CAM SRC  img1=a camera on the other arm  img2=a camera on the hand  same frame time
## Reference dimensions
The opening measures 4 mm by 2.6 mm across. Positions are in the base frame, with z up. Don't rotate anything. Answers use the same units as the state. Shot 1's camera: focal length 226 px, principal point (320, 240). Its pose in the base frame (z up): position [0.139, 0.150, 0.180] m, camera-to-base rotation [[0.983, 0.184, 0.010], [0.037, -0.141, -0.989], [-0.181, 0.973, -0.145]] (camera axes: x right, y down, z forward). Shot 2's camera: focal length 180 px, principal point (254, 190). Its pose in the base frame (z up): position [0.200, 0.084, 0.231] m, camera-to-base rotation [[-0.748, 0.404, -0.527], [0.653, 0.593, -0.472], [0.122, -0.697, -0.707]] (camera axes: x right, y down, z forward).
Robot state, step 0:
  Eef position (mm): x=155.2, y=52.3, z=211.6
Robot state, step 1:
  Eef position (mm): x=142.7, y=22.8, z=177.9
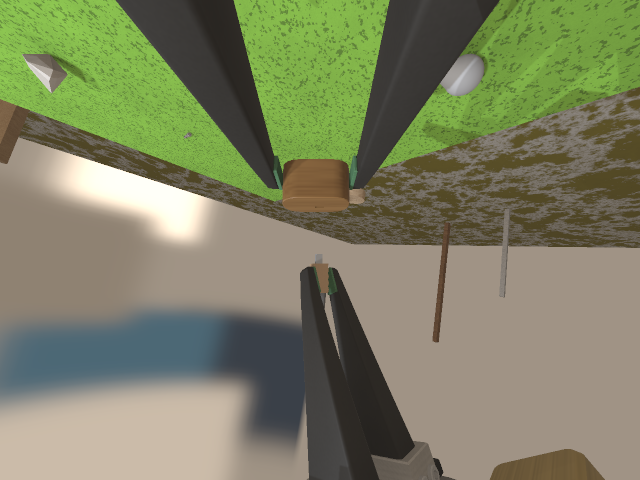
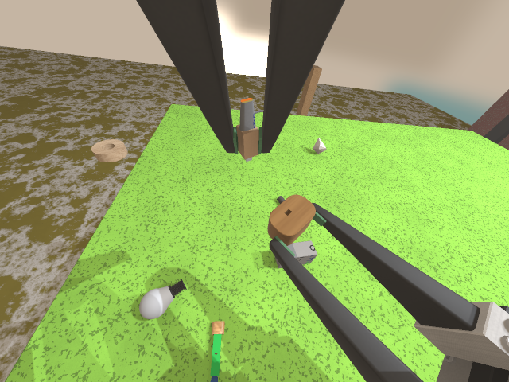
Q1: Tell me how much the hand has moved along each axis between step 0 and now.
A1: x=-12.5, y=-29.5, z=-33.7

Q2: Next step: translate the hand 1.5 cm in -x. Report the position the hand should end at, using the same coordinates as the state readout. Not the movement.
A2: x=127.7, y=22.8, z=177.9
